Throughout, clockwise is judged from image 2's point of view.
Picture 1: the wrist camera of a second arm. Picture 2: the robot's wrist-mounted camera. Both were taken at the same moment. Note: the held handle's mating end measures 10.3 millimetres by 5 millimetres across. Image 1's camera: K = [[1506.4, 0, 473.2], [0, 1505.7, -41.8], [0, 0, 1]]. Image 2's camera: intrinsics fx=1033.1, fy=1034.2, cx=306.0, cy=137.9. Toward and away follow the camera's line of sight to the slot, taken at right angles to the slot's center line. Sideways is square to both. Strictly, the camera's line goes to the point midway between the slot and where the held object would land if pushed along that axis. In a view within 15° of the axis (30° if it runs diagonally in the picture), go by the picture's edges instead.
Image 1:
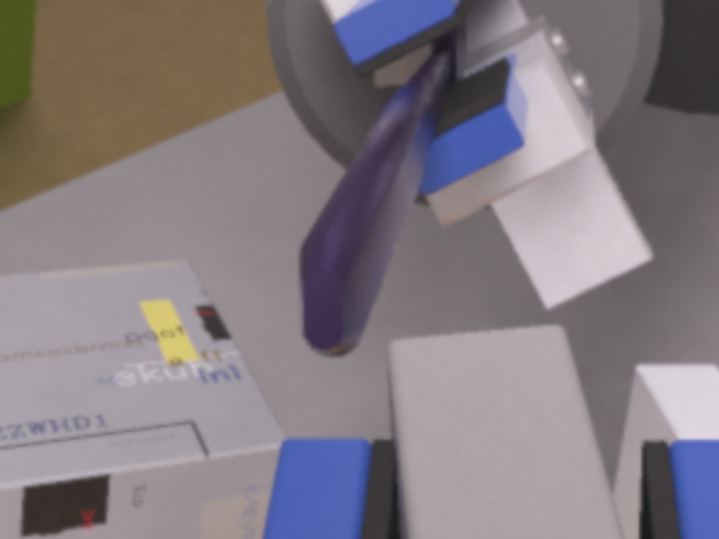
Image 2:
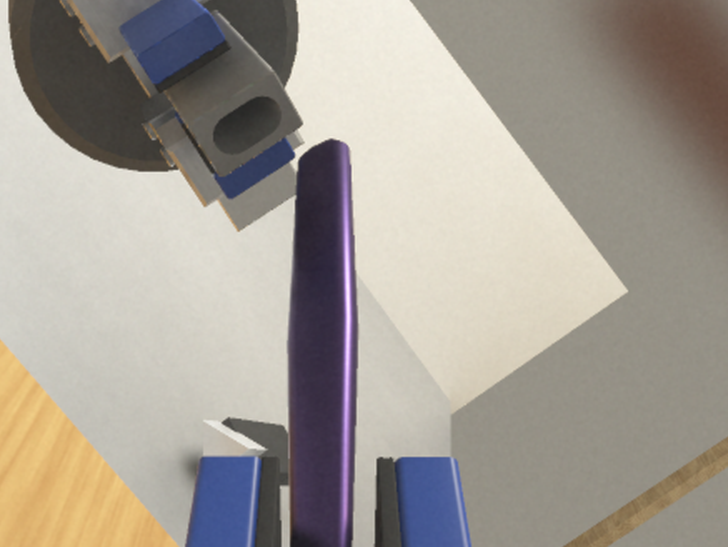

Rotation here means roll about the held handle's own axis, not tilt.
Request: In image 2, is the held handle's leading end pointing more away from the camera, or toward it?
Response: away
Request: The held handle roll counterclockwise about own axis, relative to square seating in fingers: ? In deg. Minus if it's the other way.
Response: 27
